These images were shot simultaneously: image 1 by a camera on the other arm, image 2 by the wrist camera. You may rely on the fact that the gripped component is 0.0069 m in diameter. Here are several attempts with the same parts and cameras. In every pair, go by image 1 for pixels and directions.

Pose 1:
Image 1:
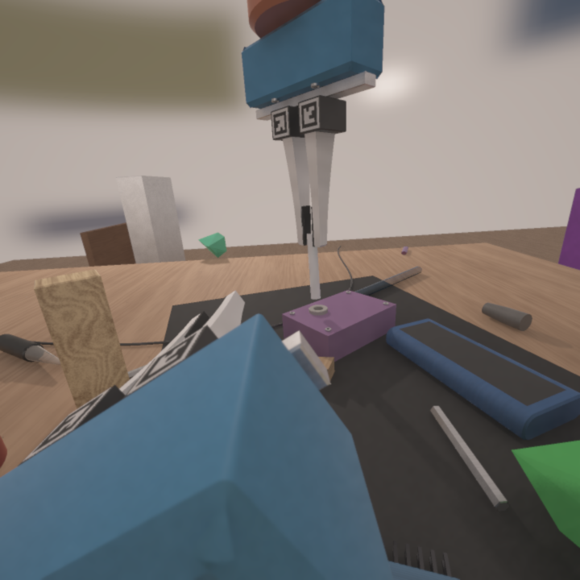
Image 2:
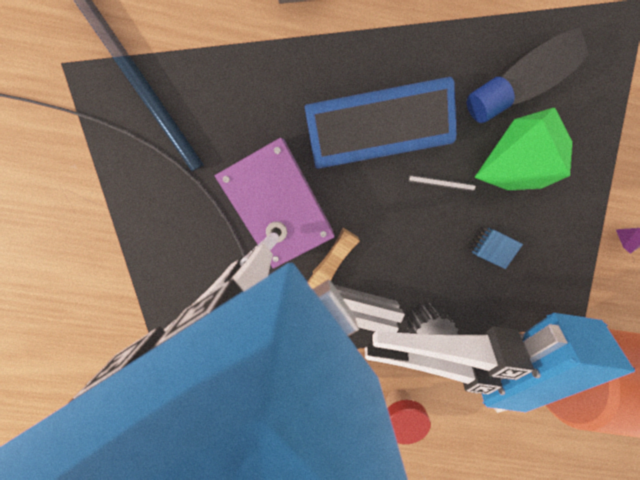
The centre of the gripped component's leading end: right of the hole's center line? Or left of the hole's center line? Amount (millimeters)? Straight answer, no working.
1.7 mm left

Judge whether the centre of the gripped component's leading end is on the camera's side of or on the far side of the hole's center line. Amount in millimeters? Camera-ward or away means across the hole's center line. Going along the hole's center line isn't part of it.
0.4 mm to the far side

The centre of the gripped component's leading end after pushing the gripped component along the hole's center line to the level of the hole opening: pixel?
(316, 307)

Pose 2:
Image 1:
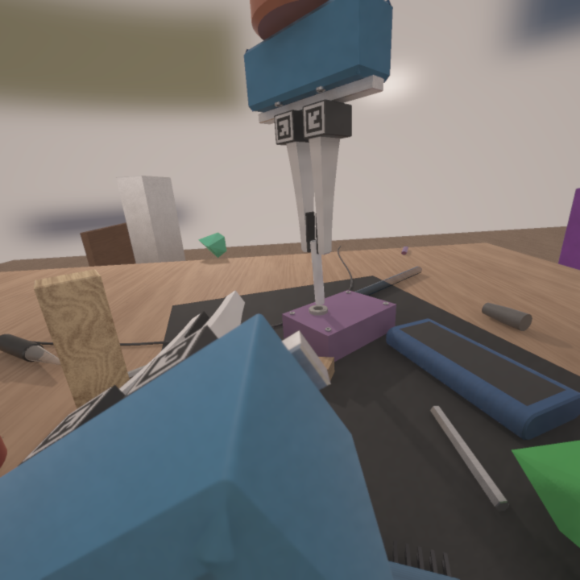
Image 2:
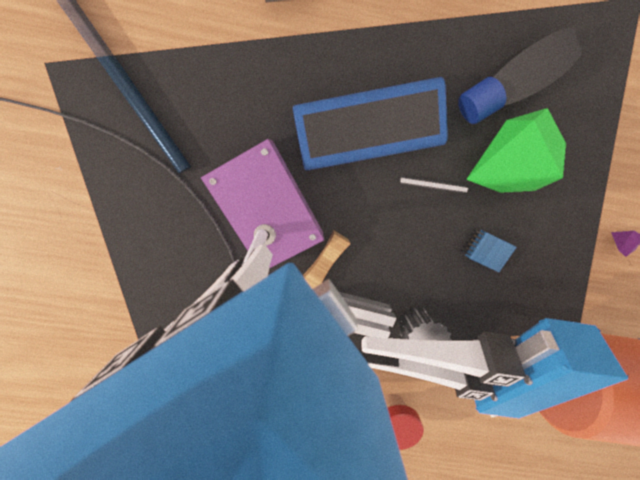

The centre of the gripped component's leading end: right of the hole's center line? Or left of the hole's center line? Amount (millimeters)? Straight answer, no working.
1.5 mm right

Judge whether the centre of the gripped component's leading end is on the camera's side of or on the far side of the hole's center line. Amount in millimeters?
1.4 mm to the far side

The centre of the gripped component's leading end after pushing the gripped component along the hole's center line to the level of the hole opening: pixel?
(320, 307)

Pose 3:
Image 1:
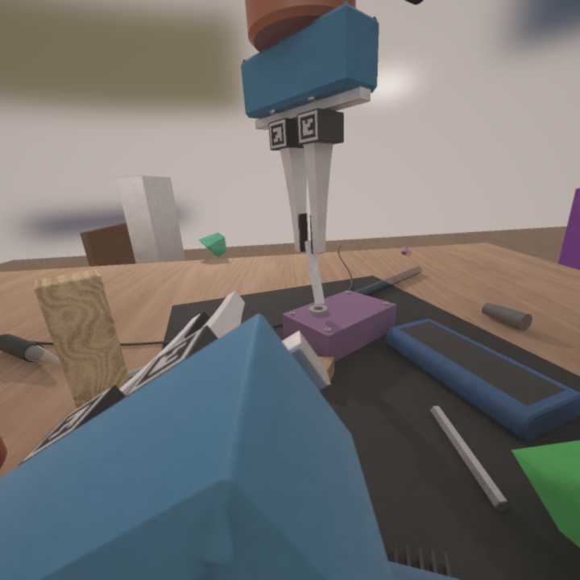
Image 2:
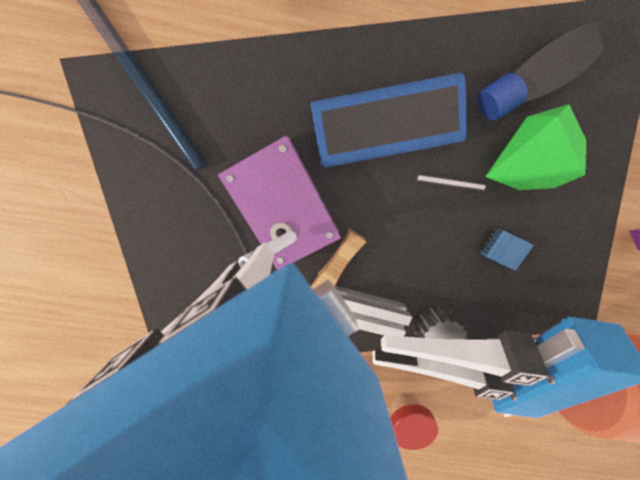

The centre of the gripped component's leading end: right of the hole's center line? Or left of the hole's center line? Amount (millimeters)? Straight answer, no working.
1.3 mm right

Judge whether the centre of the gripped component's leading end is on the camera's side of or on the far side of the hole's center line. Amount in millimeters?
7.1 mm to the camera's side

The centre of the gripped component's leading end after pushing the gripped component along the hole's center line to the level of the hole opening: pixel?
(320, 311)

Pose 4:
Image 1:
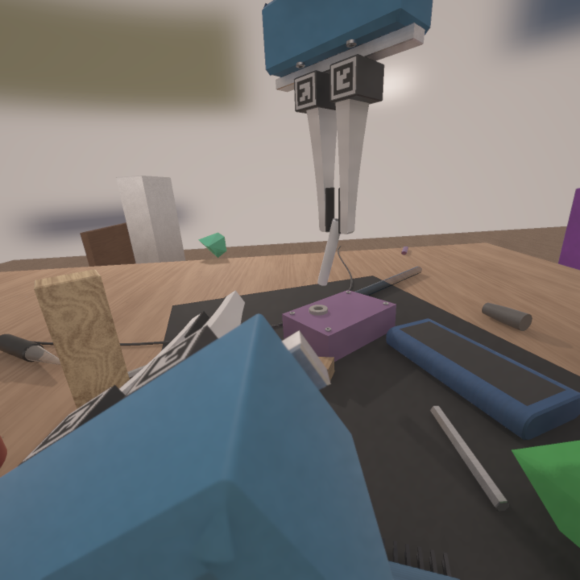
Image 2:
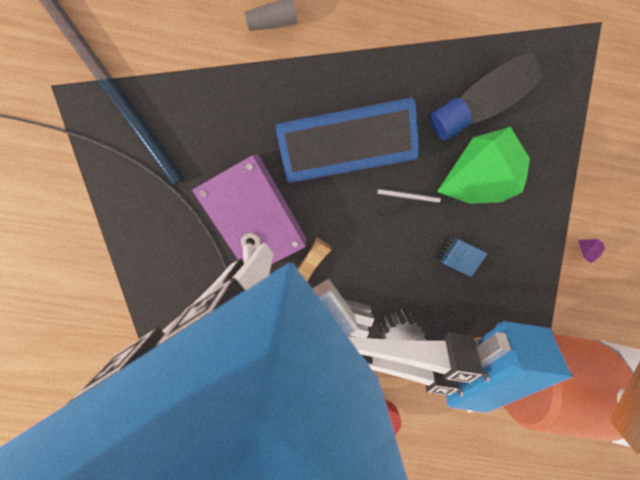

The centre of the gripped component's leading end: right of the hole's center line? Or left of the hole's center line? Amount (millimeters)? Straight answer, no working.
3.3 mm right

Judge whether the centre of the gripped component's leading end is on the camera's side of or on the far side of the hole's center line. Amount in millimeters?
2.9 mm to the camera's side

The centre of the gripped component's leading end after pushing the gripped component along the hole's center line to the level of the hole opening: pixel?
(322, 309)
